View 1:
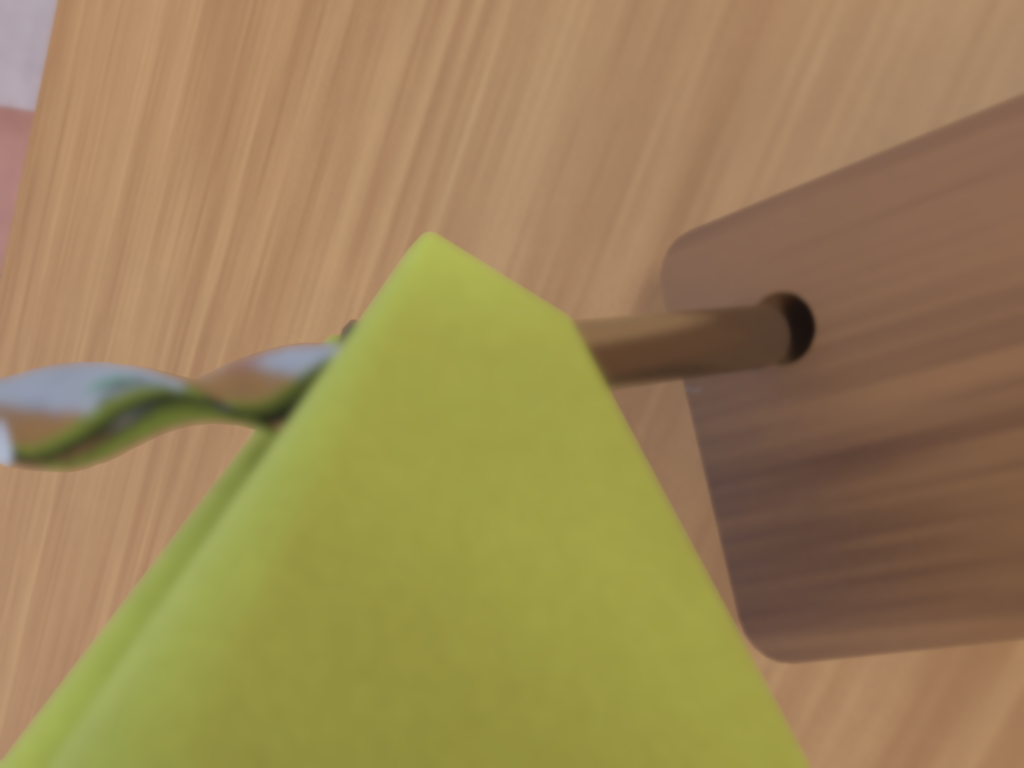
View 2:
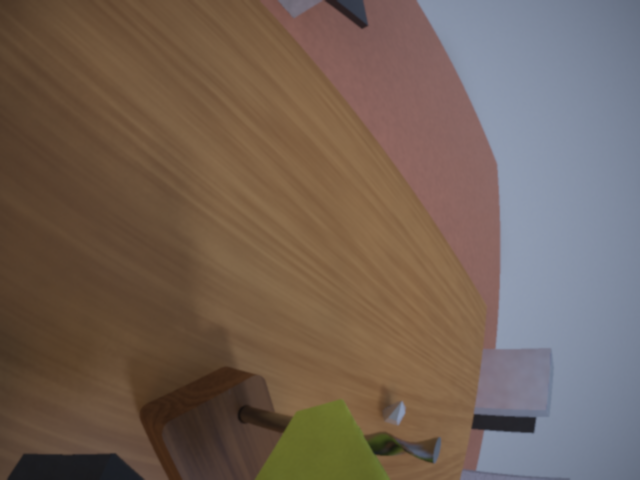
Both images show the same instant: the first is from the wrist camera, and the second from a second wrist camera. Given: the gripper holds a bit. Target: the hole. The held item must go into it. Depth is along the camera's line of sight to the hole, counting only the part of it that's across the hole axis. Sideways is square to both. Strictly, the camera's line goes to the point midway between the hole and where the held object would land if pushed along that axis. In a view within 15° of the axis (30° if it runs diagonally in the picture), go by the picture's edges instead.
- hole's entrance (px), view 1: [780, 328]
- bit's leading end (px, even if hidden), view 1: [766, 335]
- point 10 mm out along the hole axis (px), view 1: [725, 326]
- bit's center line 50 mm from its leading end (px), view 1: [301, 389]
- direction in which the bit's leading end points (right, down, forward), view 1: [0.74, -0.10, 0.67]
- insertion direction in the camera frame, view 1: [0.66, -0.02, 0.76]
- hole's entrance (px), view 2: [245, 414]
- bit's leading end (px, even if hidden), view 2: [247, 414]
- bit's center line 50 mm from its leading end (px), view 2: [365, 440]
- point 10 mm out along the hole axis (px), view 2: [265, 421]
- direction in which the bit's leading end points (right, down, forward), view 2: [-0.70, 0.24, 0.68]
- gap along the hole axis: 2 mm
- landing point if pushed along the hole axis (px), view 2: [244, 413]
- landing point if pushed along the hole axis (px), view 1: [774, 335]
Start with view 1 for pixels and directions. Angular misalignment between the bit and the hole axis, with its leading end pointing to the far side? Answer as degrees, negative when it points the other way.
-6
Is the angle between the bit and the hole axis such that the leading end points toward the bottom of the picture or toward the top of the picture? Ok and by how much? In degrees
up, 5°
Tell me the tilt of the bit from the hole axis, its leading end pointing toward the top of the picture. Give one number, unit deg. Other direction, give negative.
+5
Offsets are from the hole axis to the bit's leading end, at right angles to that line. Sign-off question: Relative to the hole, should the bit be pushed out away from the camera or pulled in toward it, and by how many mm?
In toward the camera, 1 mm
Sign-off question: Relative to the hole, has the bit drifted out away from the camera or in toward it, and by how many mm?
Out away from the camera, 1 mm
